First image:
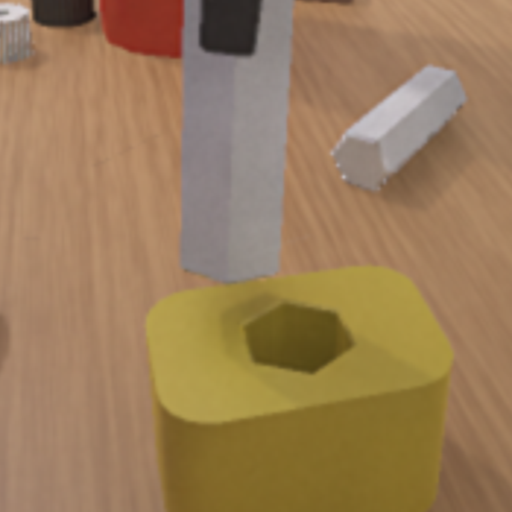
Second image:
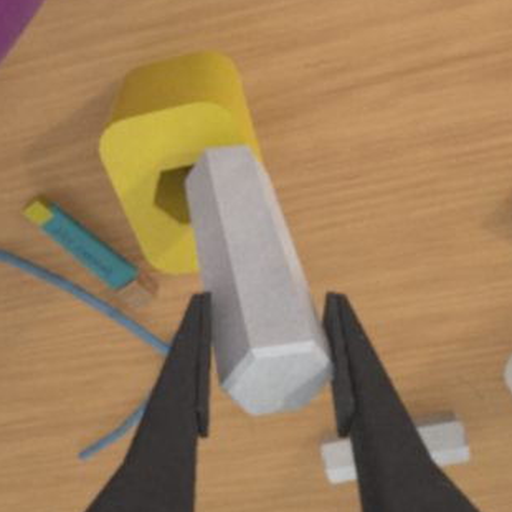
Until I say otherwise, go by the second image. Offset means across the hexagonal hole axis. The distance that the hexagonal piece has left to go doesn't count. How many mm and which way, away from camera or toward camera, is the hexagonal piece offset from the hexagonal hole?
14 mm toward the camera.

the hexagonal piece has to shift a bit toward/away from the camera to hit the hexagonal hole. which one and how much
away, 14 mm

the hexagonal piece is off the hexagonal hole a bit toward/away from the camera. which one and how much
toward, 14 mm

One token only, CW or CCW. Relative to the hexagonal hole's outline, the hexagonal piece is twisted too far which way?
CW

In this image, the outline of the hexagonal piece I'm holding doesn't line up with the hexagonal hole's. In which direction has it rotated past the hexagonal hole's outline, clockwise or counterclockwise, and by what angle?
Clockwise, 15°.

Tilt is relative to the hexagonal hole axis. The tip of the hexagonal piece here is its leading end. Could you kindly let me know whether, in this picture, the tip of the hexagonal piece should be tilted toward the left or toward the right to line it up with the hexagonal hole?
The tip should be tilted toward the right.

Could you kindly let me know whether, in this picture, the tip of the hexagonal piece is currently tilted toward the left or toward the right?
The tip is tilted toward the left.

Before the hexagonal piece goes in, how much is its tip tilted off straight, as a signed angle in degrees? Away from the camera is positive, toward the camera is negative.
-2°

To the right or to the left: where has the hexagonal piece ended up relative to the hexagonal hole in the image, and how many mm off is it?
To the right, 10 mm
